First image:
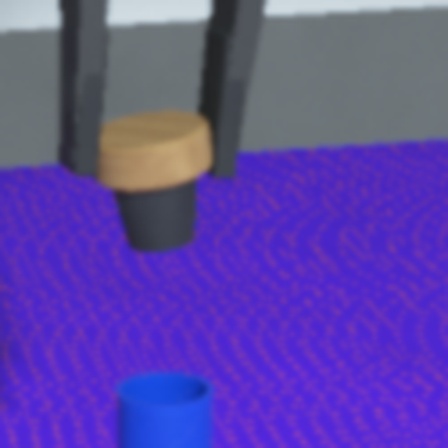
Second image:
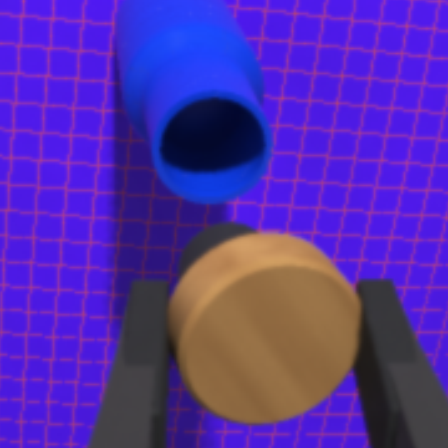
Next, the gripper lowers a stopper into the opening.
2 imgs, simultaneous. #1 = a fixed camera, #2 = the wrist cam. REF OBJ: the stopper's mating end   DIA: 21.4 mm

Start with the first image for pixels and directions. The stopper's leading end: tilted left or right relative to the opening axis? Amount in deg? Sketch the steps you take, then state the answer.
Leading end at (161,240)
20 mm back along its center line: (151,164)
If it were straight, that would be at (161,162)
The difference has a component of 9.5 px left
At about 4.03 px/mm, that's 9.5 / 4.03 = 2.4 mm
Its back end leans asin(2.4 / 20) = 7° that way, so its leading end points right
=> Right, 7 degrees

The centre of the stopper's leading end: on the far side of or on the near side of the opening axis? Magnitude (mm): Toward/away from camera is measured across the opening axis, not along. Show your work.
The first image: leading end at (161,240), opening at (164,388)
The second image: leading end at (225,266), opening at (213,148)
Let g be the gap along the axis, d the offset away from the first image's camera, and s the offset to the right in the first image
s ≈ -0.5 mm
In the first image it looks 37.3 mm out along the axis: 0.93 g + 0.36 d = 37.3
In the second image it looks 20.6 mm out along the axis: 0.38 g + 0.74 d - 0.55 s = 20.6
Solving: g = 36.8 mm, d = 8.6 mm
=> Far side, 8.6 mm

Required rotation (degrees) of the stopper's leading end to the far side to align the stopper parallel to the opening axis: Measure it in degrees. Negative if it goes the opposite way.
-4

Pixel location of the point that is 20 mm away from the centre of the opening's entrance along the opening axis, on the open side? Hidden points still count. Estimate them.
(164,314)

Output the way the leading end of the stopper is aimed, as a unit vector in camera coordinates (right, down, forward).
[0.15, 0.88, 0.45]

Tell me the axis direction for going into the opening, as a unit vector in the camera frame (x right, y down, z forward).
[0.03, 0.92, 0.39]

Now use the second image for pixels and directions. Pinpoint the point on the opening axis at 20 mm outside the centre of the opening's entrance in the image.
(225,186)

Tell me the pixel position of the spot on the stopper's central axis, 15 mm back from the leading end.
(249,305)

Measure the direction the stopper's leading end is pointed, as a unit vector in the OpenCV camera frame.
[-0.24, -0.29, 0.92]

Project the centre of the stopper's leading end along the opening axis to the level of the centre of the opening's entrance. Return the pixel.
(201,185)

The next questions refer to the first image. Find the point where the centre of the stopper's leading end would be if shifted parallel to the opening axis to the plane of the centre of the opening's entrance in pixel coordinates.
(162,377)
